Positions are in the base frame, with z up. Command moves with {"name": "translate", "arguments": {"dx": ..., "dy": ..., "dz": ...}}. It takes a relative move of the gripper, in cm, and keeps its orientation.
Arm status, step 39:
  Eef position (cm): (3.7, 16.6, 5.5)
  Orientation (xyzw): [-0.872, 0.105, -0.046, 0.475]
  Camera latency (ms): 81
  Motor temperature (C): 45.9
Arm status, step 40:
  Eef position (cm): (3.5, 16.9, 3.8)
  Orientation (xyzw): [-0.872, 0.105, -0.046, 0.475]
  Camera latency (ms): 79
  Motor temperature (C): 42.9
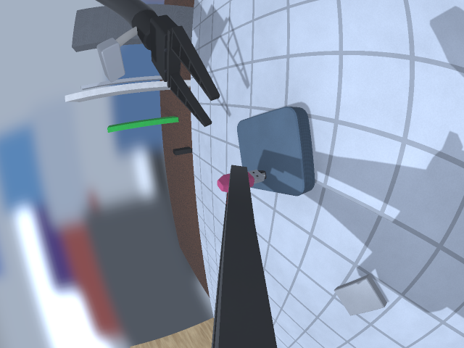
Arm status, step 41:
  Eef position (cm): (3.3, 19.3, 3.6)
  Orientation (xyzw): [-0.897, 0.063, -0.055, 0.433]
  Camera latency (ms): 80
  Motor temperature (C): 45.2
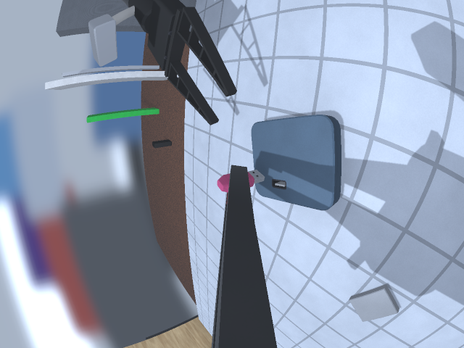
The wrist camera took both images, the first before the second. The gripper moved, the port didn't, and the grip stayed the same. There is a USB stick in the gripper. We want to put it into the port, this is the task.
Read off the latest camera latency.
80 ms
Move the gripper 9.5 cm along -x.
{"name": "translate", "arguments": {"dx": -9.5, "dy": 0.0, "dz": 0.0}}
